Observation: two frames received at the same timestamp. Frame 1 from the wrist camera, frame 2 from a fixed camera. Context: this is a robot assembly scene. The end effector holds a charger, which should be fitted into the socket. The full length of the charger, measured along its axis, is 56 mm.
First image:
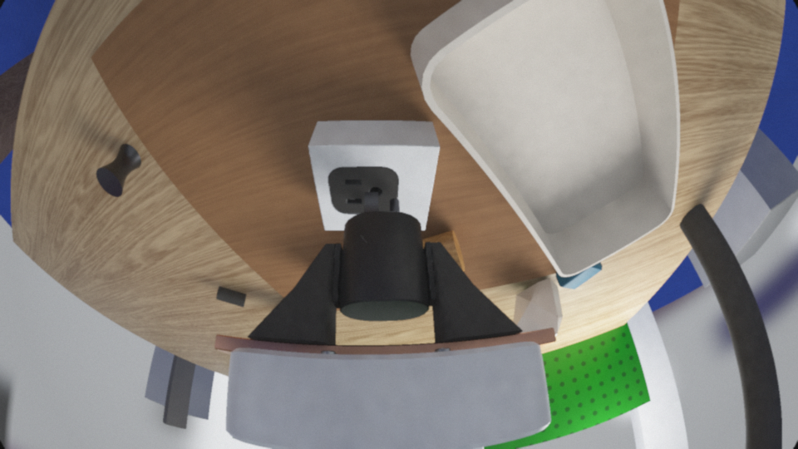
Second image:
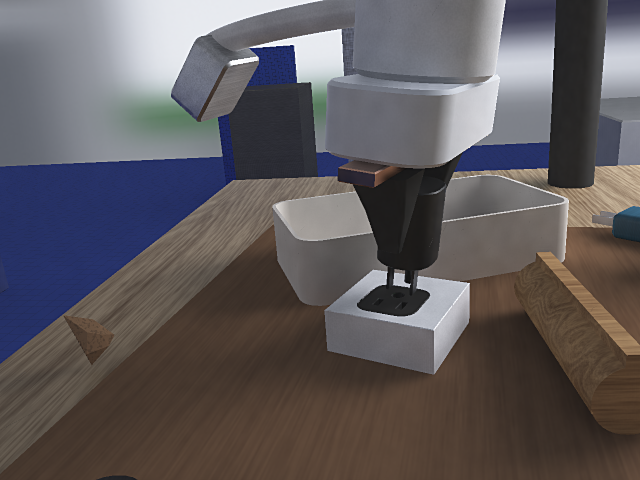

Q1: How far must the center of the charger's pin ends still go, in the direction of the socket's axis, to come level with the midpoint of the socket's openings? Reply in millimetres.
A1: 3.8 mm

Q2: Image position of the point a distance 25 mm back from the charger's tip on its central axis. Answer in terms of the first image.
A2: (383, 245)

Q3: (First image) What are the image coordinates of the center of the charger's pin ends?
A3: (382, 200)

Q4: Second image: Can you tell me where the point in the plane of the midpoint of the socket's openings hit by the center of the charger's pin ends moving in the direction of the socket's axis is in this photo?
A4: (404, 293)

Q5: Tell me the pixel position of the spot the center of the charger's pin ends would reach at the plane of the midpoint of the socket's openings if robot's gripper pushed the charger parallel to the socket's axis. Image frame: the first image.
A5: (382, 195)

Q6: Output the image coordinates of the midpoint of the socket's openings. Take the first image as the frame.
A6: (363, 192)

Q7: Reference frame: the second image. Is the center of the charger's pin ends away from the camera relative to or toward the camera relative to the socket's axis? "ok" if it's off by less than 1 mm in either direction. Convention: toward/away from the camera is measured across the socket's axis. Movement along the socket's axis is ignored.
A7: away

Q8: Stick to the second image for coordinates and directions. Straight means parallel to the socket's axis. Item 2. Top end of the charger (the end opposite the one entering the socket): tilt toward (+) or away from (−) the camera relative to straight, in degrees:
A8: 3°

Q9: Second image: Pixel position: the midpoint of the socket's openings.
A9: (393, 299)

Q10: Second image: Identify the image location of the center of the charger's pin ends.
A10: (404, 286)

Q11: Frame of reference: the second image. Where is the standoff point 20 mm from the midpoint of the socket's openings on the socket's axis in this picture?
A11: (392, 263)
